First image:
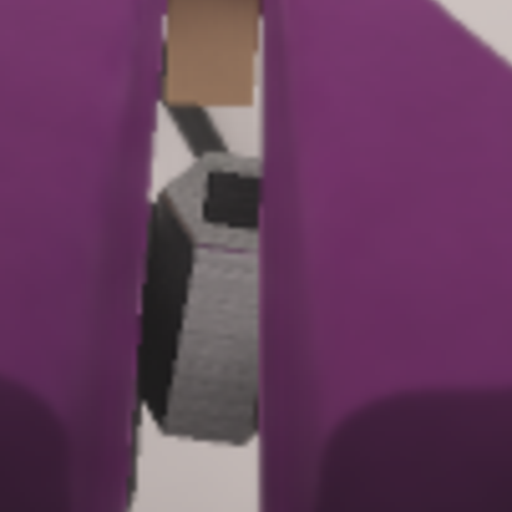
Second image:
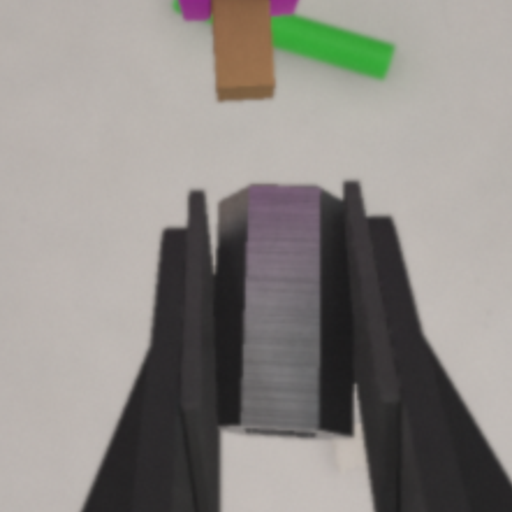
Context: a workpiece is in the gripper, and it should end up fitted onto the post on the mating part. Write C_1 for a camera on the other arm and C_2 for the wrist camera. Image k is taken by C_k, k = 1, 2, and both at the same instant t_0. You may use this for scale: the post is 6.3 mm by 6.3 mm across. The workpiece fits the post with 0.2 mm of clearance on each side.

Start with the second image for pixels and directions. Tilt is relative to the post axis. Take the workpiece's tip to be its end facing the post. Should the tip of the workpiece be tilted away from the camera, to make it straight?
No

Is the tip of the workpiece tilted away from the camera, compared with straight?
Yes

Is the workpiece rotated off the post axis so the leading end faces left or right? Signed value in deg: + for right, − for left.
5

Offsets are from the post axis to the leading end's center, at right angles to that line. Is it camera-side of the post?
Yes.

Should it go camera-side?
No.

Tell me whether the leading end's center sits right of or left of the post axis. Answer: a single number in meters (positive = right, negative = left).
0.0034

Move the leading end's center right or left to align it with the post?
Left

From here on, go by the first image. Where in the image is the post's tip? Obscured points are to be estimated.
(210, 75)

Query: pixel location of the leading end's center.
(247, 201)

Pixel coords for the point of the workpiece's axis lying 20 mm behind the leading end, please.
(212, 369)

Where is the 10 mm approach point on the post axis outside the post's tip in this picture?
(206, 166)

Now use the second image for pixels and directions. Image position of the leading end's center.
(284, 201)

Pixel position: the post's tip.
(245, 93)

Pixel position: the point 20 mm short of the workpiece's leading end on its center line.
(280, 400)

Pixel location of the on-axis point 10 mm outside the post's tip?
(251, 184)

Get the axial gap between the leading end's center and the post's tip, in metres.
0.0122 m

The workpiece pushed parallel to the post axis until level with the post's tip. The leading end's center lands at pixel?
(276, 88)

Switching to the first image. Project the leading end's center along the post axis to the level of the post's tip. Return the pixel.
(255, 93)

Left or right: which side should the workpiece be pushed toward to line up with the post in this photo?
left

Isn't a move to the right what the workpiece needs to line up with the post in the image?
No

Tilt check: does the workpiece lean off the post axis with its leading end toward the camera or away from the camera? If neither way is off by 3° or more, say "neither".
Away

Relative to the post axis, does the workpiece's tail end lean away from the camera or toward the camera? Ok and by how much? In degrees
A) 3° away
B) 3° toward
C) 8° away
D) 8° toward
D
